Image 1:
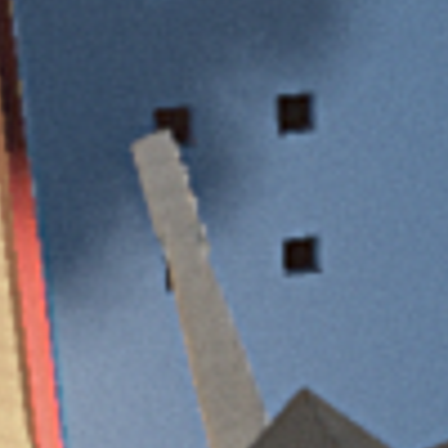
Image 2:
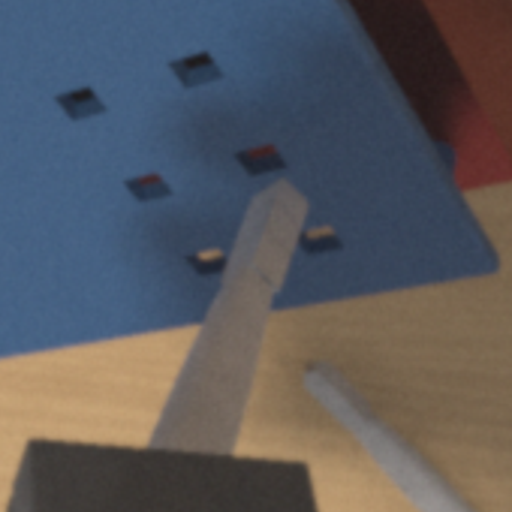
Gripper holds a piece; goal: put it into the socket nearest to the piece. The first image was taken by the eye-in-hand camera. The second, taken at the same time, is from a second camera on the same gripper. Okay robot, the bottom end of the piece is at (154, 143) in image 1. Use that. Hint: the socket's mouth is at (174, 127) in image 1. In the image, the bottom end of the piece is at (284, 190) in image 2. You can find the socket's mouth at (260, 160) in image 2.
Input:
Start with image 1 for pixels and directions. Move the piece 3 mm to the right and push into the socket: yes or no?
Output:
No. Tilt the piece's tail end 21° toward the top of the picture, pivoting on its tip. Twist it 20° clockwise, as seen from its tail end. Then make that move, and guide it straight in.
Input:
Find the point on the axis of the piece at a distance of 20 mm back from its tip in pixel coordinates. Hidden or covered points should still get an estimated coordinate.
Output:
(195, 280)
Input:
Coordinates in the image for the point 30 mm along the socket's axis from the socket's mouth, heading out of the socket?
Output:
(261, 201)
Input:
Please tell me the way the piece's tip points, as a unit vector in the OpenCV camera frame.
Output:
[-0.17, -0.65, 0.74]
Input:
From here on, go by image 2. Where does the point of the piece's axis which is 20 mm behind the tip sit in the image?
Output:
(238, 317)
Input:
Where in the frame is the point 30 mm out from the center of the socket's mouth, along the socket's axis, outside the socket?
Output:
(223, 433)
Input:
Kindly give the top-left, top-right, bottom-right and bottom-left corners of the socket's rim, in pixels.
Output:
(232, 153), (272, 143), (288, 167), (249, 176)
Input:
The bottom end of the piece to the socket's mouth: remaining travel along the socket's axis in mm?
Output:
5 mm
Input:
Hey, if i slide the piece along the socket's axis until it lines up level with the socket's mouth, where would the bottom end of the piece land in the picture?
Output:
(289, 151)
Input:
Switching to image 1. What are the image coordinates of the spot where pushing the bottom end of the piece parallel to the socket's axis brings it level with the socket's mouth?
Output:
(144, 134)
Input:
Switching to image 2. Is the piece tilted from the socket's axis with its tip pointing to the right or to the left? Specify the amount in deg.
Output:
7° right
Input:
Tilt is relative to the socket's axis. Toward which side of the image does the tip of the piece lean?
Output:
Right
